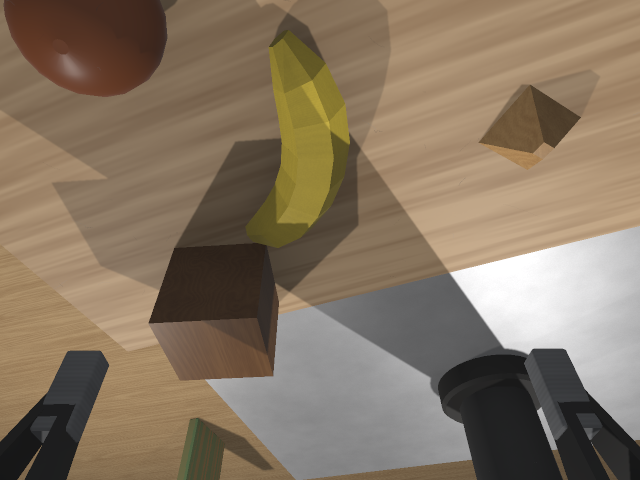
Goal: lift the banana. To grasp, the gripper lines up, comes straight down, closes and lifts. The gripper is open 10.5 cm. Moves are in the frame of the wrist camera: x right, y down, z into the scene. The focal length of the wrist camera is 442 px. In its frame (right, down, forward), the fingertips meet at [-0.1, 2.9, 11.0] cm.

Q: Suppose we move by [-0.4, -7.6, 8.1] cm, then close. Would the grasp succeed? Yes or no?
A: No

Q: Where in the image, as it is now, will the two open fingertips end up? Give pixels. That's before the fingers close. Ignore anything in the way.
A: [188, 132] and [430, 131]

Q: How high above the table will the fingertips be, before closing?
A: 3.2 cm

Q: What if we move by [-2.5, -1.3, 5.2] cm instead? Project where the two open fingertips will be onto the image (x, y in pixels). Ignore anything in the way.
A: [106, 284] and [391, 283]

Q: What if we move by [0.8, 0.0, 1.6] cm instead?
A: [162, 342] and [528, 340]

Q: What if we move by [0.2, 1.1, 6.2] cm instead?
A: [187, 343] and [457, 342]
